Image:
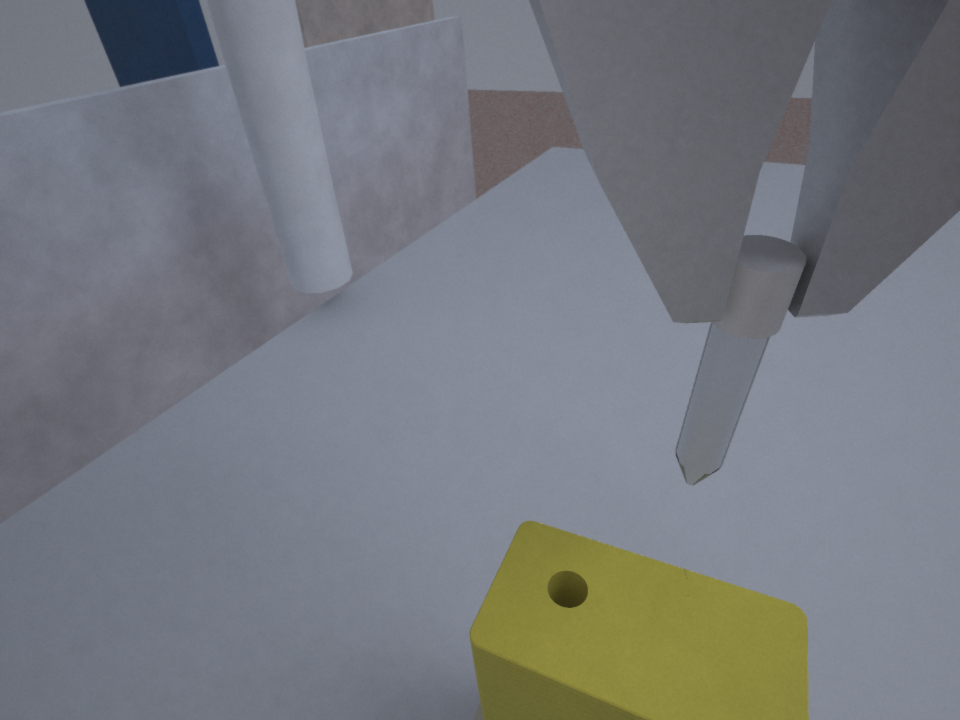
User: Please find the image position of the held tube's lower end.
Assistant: [690, 481]
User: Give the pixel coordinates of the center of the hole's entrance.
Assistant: [567, 588]
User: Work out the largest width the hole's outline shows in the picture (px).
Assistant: 41
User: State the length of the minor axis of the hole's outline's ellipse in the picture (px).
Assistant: 36
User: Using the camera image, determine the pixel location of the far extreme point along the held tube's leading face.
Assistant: [690, 476]
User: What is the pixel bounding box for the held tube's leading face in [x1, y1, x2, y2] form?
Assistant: [685, 476, 696, 485]
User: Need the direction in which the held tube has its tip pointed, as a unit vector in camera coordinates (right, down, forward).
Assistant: [0.05, 0.76, 0.65]
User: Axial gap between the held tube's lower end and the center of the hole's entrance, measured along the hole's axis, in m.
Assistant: 0.0352 m
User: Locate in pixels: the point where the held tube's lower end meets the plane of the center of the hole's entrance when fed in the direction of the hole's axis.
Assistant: [670, 575]
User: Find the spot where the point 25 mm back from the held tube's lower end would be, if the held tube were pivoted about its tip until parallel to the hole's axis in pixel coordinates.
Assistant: [710, 391]
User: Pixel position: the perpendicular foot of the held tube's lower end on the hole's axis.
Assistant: [570, 496]
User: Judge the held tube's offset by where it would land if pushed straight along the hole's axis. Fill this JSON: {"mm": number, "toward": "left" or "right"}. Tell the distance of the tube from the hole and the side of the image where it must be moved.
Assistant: {"mm": 24.3, "toward": "left"}
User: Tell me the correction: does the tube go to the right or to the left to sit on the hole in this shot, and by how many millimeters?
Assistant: To the left, 24.3 millimeters
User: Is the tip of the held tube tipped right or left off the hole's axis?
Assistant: Left
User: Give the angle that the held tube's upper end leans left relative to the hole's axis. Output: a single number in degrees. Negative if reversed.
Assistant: -3
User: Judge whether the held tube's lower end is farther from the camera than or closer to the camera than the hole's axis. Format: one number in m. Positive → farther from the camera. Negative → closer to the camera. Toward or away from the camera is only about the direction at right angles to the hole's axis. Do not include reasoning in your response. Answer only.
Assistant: +0.0104
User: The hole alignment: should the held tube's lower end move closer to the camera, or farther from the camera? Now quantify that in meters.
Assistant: 0.0104 m closer
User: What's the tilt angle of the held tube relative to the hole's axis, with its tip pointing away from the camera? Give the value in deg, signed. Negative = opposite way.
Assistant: +4
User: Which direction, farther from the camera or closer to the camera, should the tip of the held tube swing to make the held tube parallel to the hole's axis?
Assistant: Closer
